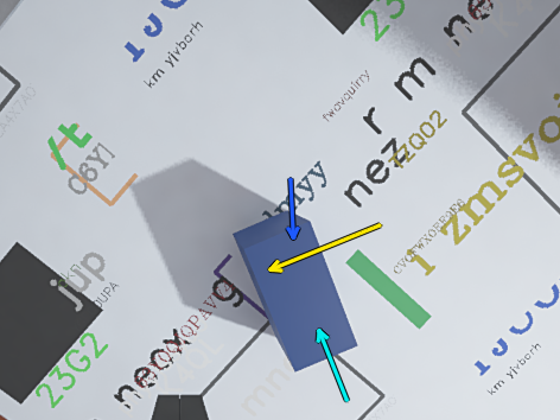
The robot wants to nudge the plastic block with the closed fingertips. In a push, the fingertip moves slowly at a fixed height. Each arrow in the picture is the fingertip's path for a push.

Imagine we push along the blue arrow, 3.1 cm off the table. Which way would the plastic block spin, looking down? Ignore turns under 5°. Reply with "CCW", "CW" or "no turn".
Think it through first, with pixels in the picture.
The push goes from (290, 179) to (293, 237).
In the picture, it goes mostly down.
The center of mass is at (290, 285). Projected to the push's height, it's at (296, 292).
The push's line passes through the center of mass.
Pushing down, through the center of mass, slides it with almost no turn.
Answer: no turn
